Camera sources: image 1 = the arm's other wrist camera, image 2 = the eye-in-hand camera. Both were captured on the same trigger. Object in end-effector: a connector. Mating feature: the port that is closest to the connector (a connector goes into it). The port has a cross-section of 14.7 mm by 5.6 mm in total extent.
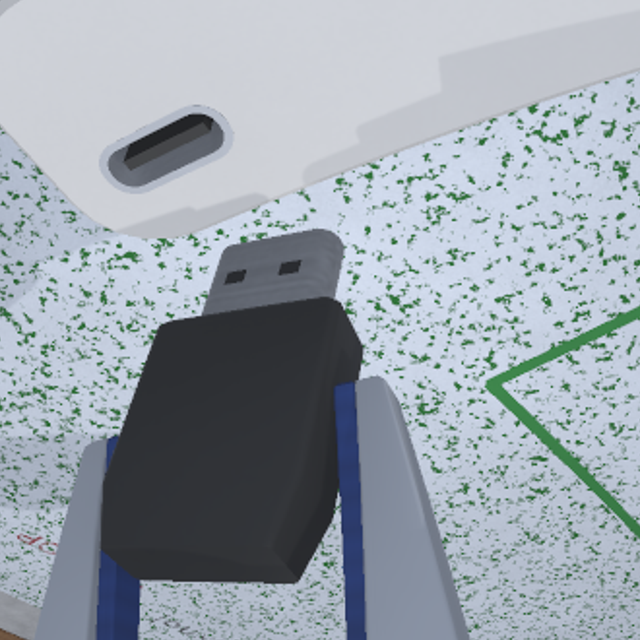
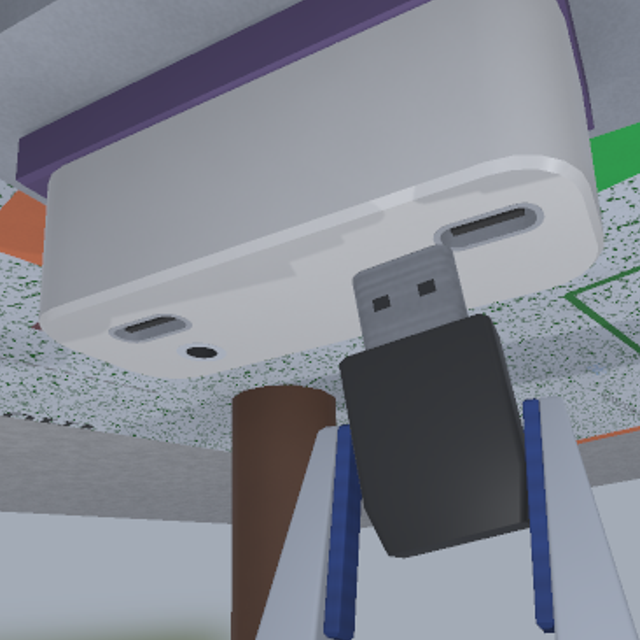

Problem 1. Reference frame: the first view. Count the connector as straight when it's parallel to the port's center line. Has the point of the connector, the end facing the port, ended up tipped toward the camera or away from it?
Toward the camera
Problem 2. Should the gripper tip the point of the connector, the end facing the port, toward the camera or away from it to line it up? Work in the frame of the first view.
Away from it
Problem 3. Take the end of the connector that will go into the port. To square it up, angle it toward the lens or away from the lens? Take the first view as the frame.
Away from the lens
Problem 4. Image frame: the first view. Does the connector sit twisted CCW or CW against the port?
It sits twisted 6° CW.
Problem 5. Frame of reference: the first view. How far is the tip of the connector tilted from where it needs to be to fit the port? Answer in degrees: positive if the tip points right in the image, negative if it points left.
+6°
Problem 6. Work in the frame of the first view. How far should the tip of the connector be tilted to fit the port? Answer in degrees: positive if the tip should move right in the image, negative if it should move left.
-6°
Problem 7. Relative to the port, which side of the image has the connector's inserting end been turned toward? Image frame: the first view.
Right
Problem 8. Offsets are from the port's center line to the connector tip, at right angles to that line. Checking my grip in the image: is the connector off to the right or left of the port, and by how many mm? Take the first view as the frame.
Right, 14.7 mm
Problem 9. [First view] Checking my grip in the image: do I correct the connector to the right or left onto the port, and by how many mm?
Left, 14.7 mm
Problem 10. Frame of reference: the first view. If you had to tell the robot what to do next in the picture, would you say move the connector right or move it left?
I'd say move it left.
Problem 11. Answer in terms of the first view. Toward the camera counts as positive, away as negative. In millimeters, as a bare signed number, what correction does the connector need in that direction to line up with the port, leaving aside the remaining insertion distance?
3.2
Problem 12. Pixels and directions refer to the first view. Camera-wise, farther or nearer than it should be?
Farther
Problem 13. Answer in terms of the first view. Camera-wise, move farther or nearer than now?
Nearer
